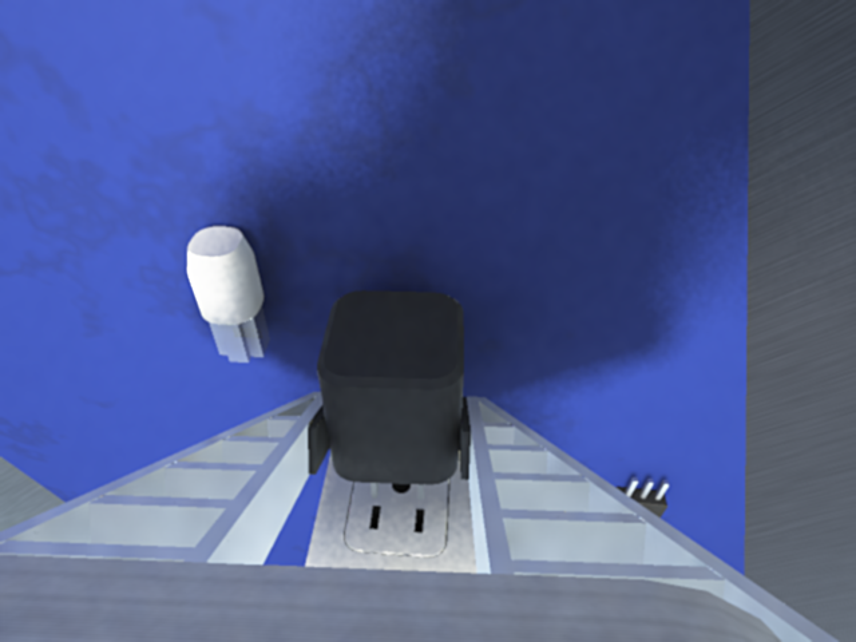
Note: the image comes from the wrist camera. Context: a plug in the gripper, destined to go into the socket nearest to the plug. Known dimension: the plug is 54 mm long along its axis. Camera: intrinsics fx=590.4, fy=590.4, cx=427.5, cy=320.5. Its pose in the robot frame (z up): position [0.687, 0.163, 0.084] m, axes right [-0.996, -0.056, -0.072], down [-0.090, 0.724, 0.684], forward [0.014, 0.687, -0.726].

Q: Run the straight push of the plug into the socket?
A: Not yet. Tilt the plug's tail end 3° to the near side, pivoting on its leading end. Shift the plug 3.3 mm to the near side. Then slide it straight in.

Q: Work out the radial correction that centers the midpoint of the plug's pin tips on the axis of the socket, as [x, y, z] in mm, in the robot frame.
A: [0.0, 0.0, 3.4]

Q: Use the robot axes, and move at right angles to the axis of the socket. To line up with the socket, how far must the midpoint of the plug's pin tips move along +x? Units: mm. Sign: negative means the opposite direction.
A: 0.0

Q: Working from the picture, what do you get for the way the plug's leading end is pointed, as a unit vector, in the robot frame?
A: [-0.05, 1.00, 0.05]
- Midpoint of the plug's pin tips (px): (399, 474)
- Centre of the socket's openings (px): (399, 502)
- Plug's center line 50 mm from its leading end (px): (394, 344)
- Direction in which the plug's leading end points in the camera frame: [-0.01, 0.76, 0.65]
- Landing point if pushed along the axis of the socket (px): (400, 492)
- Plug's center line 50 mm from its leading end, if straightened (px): (396, 353)
